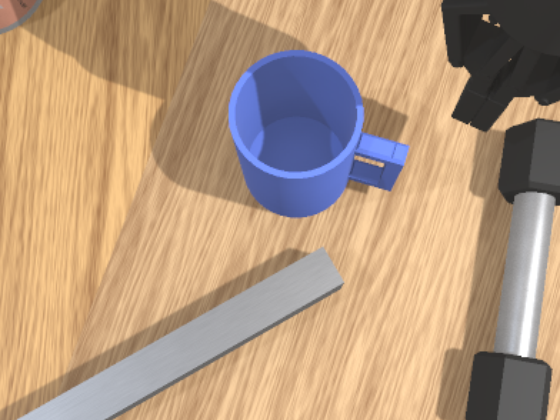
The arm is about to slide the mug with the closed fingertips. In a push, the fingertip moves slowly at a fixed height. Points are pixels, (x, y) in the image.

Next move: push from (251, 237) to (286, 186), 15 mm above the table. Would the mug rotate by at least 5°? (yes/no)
no
